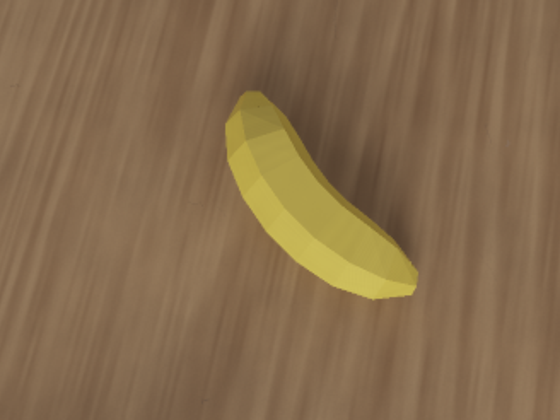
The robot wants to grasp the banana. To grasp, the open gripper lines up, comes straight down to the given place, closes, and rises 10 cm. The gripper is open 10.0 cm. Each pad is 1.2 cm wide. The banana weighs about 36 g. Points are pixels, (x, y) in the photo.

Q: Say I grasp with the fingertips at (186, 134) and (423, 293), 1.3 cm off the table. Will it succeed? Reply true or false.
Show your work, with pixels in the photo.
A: Way in: clear.
The fingers overlap it by 1.2 cm from their tips.
They meet a corner or a slope.
That's too steep for friction to hold.
Answer: false
